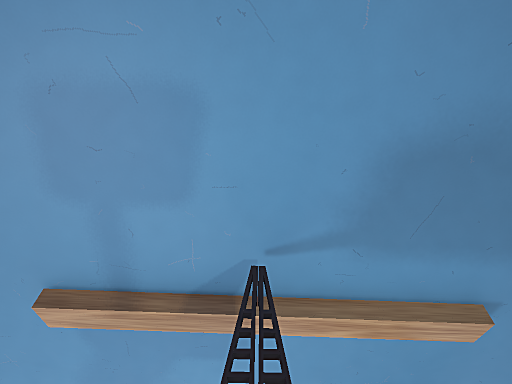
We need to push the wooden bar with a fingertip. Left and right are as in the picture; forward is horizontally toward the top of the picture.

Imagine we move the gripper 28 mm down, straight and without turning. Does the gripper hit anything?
Yes
